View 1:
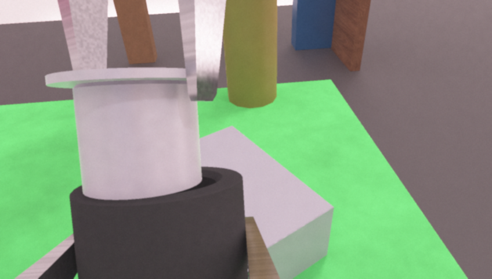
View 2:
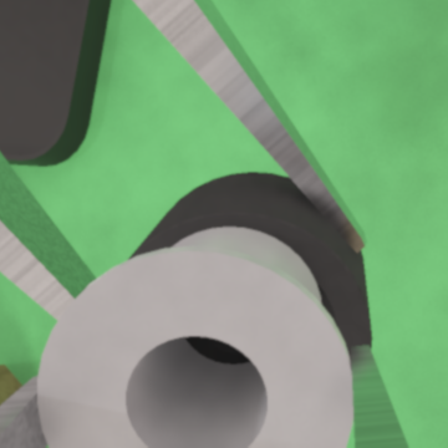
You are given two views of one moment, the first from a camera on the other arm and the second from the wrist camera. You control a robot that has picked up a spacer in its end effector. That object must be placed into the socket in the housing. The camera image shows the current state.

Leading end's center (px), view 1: (145, 183)
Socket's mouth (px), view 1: (161, 180)
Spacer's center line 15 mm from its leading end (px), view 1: (140, 127)
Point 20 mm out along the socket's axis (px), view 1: (155, 109)
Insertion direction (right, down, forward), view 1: [0.06, 0.99, 0.09]
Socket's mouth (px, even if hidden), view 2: (236, 343)
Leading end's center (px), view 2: (232, 313)
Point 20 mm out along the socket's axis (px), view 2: (218, 406)
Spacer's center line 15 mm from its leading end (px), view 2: (215, 355)
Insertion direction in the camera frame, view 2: [-0.05, -0.19, 0.98]
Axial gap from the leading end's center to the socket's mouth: 0.5 mm
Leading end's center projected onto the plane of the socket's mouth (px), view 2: (232, 312)
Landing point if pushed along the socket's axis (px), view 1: (145, 185)
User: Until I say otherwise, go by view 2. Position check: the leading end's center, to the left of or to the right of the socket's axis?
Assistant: Left
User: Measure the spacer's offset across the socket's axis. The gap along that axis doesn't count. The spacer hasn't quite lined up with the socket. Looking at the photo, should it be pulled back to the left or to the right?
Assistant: It should be pulled back to the right.
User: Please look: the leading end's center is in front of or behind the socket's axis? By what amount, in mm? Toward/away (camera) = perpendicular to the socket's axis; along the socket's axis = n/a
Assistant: 5.1 mm in front
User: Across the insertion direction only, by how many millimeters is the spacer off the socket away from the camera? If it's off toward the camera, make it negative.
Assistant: -5.1 mm
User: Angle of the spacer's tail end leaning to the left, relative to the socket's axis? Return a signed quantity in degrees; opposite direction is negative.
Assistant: +1
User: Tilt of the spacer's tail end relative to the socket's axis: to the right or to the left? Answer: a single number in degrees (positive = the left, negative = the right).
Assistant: +1
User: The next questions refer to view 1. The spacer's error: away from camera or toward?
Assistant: Toward the camera.
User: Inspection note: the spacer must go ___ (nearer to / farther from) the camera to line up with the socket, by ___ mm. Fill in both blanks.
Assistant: Farther from, 3.6 mm
